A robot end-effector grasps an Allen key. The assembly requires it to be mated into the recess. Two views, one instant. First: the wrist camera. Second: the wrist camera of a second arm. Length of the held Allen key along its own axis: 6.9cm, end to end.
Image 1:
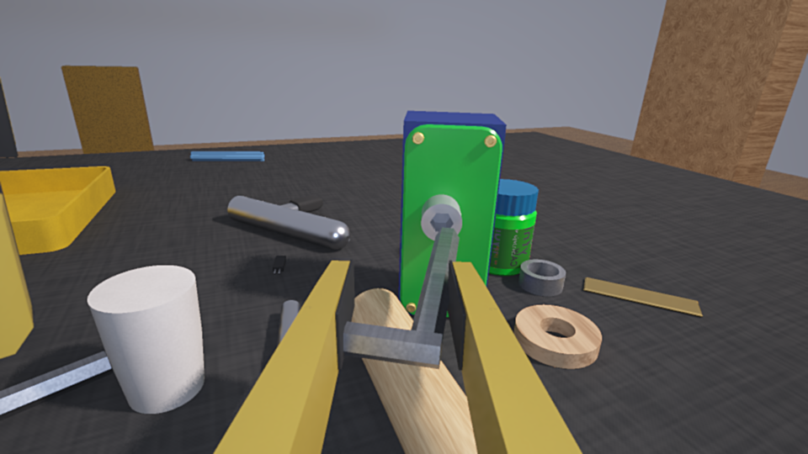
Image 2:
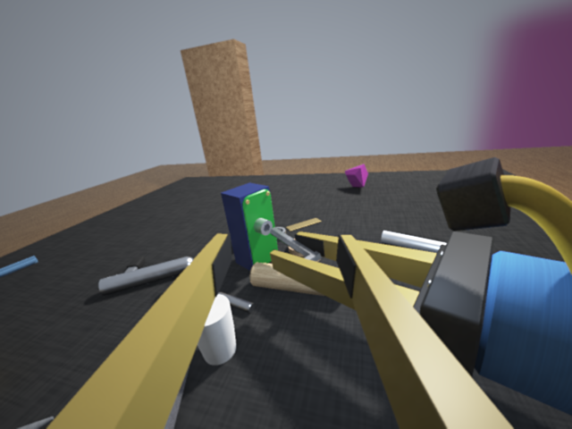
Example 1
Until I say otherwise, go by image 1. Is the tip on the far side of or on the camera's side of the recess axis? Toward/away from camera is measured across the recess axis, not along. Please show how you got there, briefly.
Image 1: tip at [447, 236], recess at [441, 223]
Image 2: tip at [273, 230], recess at [266, 227]
Let g be the gap along the axis, d the offset away from image 1's camera, and s the offset to the right in image 1
s ≈ 2.0 mm
In image 1 it looks 5.5 mm out along the axis: 0.37 g + 0.93 d - 0.01 s = 5.5
In image 2 it looks 7.5 mm out along the axis: 0.72 g + 0.5 d + 0.49 s = 7.5
Solving: g = 6.8 mm, d = 3.2 mm
Answer: Far side
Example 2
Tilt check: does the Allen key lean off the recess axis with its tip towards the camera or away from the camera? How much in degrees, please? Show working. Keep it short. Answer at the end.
If it were straight, the Allen key would be seen about 24° from end-on
It's seen about 30° from end-on
Its rear end leans 30 - 24 = 6° away from the camera, so its tip points towards the camera
Answer: Towards, 6°
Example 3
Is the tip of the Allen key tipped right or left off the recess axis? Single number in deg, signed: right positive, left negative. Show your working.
Tip at [447, 236]
50 mm back along its center line: [430, 316]
If it were straight, that would be at [454, 303]
The difference has a component of 25.2 px left
At about 3.36 px/mm, that's 25.2 / 3.36 = 7.5 mm
Its rear end leans asin(7.5 / 50) = 9° that way, so its tip points right
Answer: 9
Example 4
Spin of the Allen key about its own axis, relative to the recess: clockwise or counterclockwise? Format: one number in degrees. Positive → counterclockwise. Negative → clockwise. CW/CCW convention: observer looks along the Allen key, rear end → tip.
1
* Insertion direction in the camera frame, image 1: [0.06, -0.38, 0.92]
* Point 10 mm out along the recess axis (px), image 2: [273, 230]
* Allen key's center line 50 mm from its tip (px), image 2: [304, 251]
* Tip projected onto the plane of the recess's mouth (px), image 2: [268, 229]
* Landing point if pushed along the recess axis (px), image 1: [446, 229]
